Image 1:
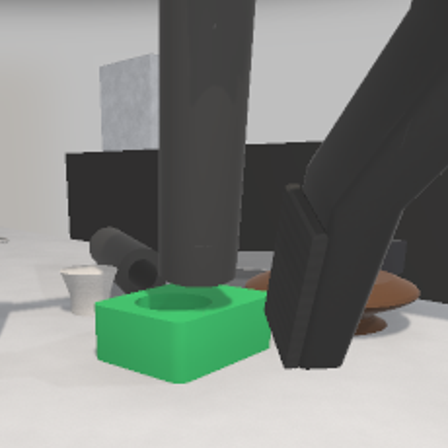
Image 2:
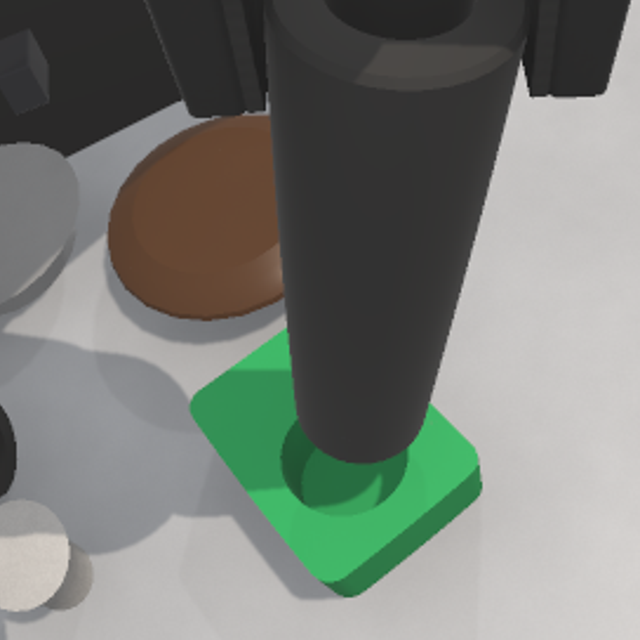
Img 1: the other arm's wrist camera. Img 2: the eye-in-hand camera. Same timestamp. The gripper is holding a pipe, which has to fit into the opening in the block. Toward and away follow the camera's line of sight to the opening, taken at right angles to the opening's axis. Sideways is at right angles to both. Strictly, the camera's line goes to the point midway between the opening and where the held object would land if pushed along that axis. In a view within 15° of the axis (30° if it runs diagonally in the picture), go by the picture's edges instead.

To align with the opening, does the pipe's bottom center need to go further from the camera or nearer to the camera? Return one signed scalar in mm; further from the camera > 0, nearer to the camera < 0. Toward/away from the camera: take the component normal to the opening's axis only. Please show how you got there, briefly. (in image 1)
Image 1: bottom at (197, 272), opening at (173, 301)
Image 2: bottom at (361, 402), opening at (343, 455)
Let g be the gap along the axis, d the offset away from image 1's camera, and s the offset to the right in image 1
s ≈ 10.1 mm
In image 1 it looks 12.1 mm out along the axis: 0.97 g + 0.23 d = 12.1
In image 2 it looks 10.4 mm across the axis (right is positive): -0.76 d + 0.65 s = 10.4
Solving: g = 13.7 mm, d = -5.0 mm
Answer: 5.0
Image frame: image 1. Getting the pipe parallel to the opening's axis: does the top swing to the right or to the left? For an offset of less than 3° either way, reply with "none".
none
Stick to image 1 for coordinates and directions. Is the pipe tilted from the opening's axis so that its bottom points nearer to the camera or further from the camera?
further
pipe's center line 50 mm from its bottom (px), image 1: (201, 147)
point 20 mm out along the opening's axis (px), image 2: (327, 427)
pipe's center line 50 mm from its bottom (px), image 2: (369, 307)
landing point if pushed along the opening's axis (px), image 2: (370, 422)
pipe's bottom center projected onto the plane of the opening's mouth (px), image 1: (196, 304)
